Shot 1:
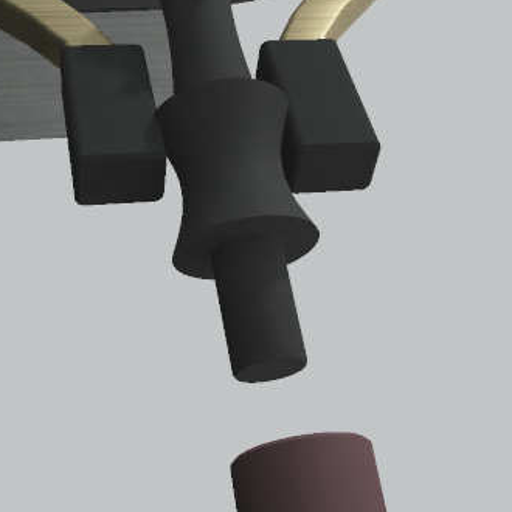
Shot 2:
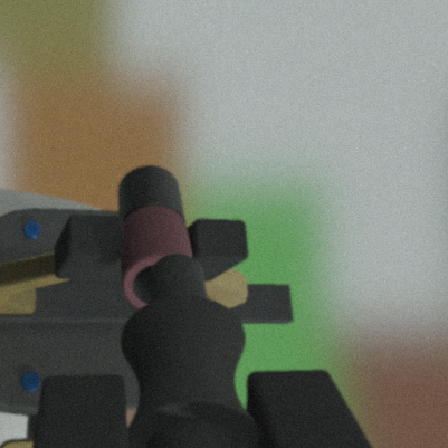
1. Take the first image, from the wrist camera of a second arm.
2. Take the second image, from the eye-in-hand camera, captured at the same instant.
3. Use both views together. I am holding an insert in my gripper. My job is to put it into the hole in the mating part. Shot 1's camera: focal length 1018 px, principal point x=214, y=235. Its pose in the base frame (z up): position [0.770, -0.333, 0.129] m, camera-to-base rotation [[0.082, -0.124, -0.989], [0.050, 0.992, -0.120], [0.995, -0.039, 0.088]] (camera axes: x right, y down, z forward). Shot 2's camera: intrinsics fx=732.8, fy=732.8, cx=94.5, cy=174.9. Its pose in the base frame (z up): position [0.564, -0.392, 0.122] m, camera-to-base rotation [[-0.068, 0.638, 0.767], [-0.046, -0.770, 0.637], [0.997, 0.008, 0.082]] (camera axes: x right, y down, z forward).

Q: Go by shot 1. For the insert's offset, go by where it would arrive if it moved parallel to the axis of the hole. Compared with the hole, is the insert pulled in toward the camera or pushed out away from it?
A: Pushed out

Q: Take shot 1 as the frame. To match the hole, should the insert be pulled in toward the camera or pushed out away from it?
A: Pulled in

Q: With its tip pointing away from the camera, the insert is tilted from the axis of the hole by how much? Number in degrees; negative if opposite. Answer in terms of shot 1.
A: 2

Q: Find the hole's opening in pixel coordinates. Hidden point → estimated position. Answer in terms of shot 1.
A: x=300, y=452

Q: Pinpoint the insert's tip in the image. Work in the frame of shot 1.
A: x=270, y=371

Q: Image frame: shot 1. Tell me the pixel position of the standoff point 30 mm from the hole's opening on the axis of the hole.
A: x=248, y=173

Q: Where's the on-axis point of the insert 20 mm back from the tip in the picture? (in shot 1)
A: x=237, y=207

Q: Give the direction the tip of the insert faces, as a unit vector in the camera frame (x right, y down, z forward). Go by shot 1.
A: [0.17, 0.90, -0.41]

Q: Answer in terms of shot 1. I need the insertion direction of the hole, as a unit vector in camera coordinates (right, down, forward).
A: [0.14, 0.89, -0.44]

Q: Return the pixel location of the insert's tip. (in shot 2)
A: x=176, y=273

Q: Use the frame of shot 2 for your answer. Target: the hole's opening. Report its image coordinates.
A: x=159, y=285

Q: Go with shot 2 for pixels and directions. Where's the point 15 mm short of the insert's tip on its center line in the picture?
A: x=182, y=344

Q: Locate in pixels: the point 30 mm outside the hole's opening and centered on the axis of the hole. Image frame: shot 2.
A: x=174, y=419

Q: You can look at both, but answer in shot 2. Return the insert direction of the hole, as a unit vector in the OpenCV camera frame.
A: [0.00, -0.51, 0.86]

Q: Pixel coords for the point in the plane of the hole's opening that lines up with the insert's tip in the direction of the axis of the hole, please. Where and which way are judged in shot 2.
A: x=169, y=228

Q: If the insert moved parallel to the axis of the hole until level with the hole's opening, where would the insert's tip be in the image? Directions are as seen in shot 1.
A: x=290, y=482
